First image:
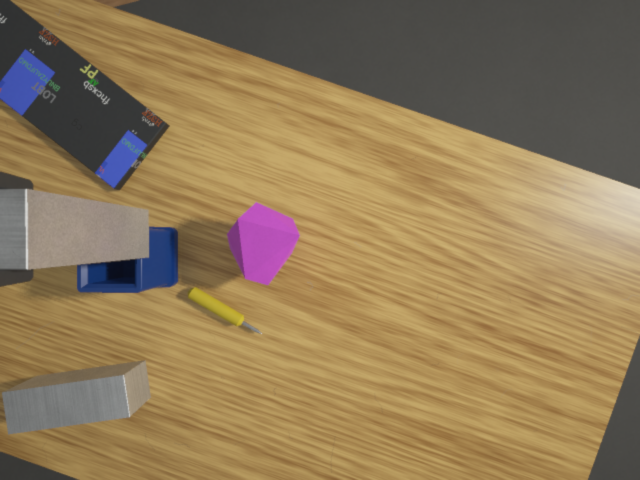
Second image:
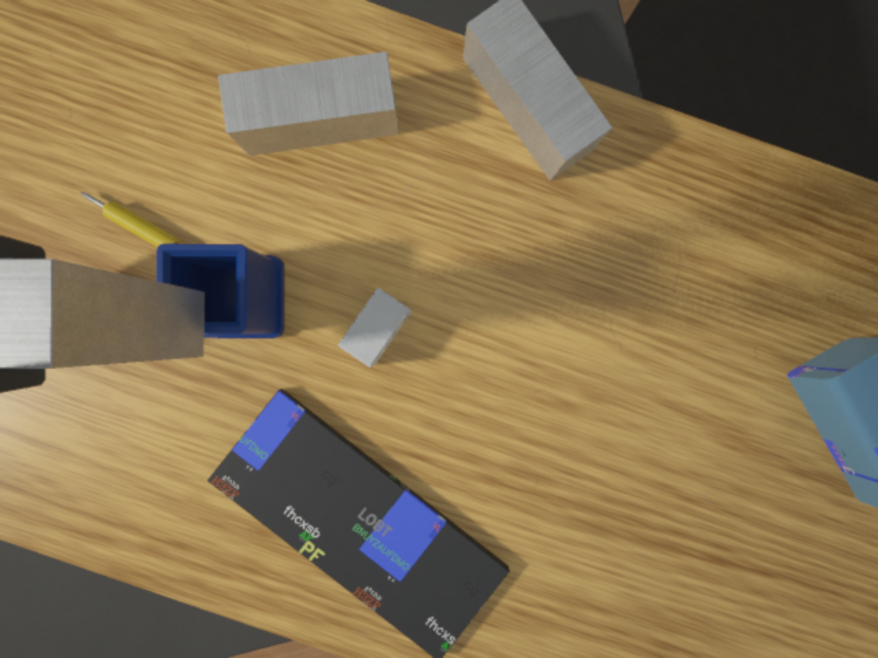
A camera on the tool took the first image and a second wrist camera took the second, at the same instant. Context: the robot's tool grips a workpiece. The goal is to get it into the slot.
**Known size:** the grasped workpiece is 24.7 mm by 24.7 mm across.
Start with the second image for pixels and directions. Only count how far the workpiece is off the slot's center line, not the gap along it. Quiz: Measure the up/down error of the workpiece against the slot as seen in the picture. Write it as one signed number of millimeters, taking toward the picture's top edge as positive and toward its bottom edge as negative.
-15.1 mm

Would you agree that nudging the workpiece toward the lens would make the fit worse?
No
